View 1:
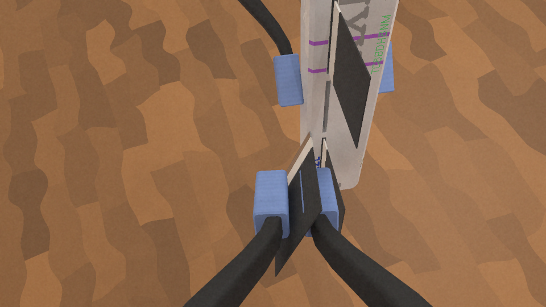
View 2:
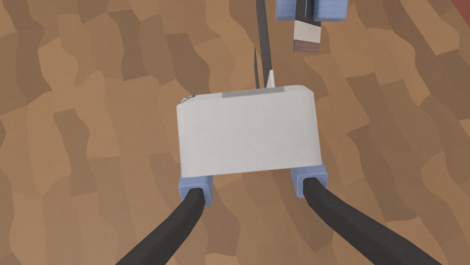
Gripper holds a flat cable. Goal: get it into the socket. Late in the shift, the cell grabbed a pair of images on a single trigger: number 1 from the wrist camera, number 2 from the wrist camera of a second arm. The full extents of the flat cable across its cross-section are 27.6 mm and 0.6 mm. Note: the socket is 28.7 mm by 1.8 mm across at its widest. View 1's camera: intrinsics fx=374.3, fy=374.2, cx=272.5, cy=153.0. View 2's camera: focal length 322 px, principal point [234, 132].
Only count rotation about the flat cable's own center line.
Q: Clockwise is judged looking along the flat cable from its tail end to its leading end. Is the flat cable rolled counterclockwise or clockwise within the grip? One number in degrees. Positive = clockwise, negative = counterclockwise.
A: 29

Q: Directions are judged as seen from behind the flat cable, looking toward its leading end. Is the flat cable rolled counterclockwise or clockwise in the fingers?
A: Clockwise
